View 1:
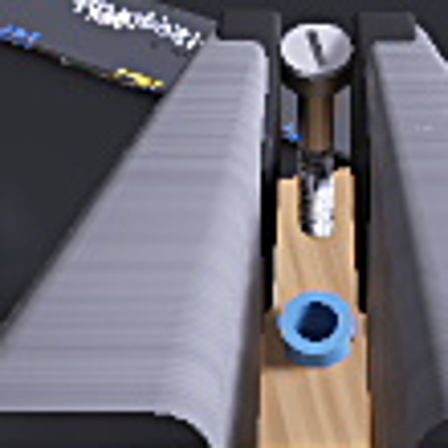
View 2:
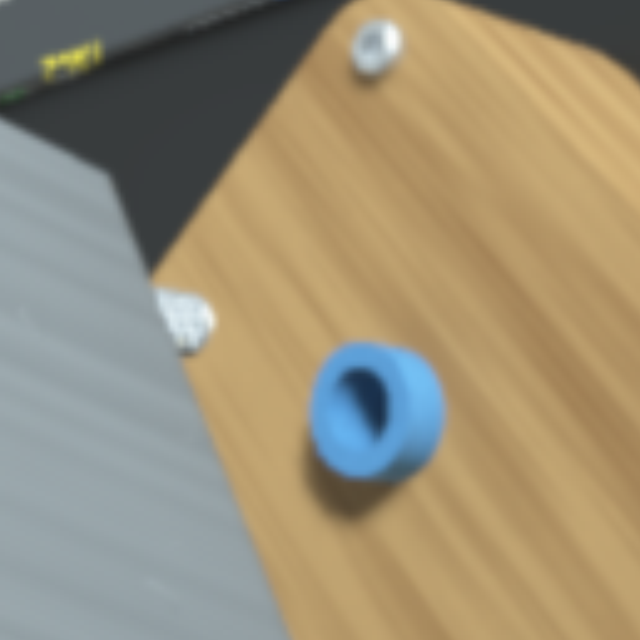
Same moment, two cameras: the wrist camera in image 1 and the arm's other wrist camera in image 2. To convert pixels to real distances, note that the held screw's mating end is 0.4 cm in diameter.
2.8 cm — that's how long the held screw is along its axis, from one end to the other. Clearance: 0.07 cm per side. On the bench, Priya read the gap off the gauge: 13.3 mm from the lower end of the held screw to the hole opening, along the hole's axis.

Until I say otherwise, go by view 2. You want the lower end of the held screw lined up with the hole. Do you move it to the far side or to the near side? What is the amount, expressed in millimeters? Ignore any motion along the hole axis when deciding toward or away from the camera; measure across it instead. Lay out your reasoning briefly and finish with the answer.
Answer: View 2: tip at (191, 326), hole at (358, 408)
View 1: tip at (315, 224), hole at (315, 321)
Let g be the gap along the axis, d the offset away from view 2's camera, and s the offset downward in view 2
s ≈ -3.1 mm
In view 2 it looks 10.9 mm out along the axis: 0.67 g + 0.74 d + 0.01 s = 10.9
In view 1 it looks -0.1 mm across the axis (right is positive): -0.77 d - 0.64 s = -0.1
Solving: g = 13.3 mm, d = 2.7 mm
Answer: near side, 2.7 mm
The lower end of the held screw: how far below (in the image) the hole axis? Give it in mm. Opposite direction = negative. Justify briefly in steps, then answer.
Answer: Tip at (191, 326), hole at (358, 408)
Gap along the axis ≈ 13.3 mm
Pushed straight in, it lands at (334, 355)
Its miss has a component of 47.6 px toward the top of the picture
Scale that way ≈ 15.54 px/mm
Offset = 47.6 / 15.54 = 3.1 mm
Answer: -3.1
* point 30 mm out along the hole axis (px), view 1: (316, 155)
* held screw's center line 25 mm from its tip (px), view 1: (316, 68)
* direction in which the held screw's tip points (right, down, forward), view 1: [-0.01, 0.75, 0.67]
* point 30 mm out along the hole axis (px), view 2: (4, 342)
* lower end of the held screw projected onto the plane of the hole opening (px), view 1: (314, 291)
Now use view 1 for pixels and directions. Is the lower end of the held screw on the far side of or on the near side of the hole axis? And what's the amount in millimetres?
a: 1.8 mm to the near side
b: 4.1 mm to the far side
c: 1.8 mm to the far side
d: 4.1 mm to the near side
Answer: b
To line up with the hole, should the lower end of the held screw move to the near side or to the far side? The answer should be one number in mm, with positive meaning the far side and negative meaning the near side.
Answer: -4.1
